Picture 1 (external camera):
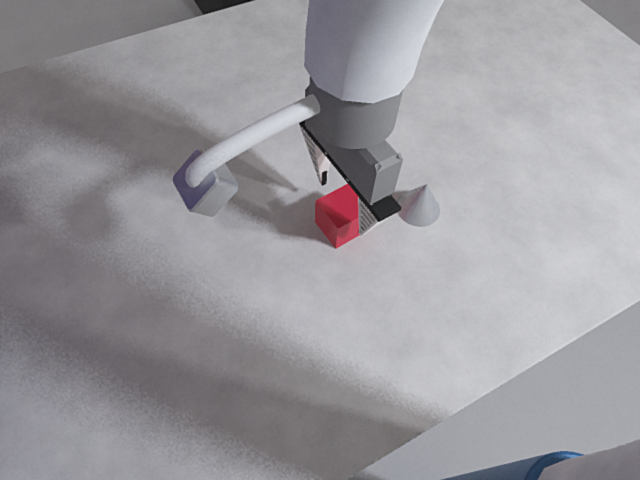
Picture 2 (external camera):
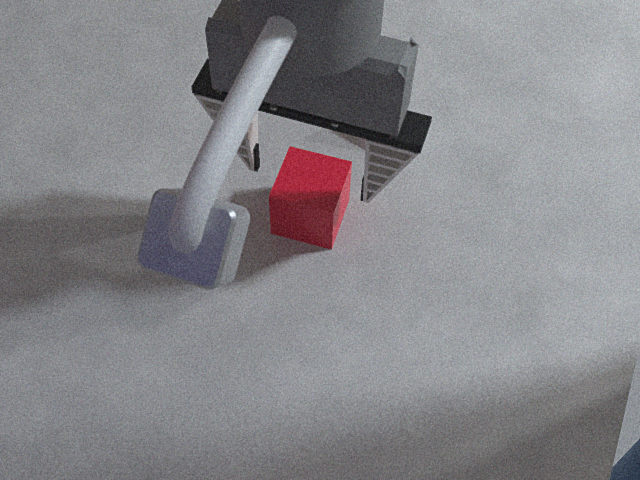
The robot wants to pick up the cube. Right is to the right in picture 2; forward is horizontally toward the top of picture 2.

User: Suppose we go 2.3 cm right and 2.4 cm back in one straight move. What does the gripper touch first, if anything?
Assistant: The cube
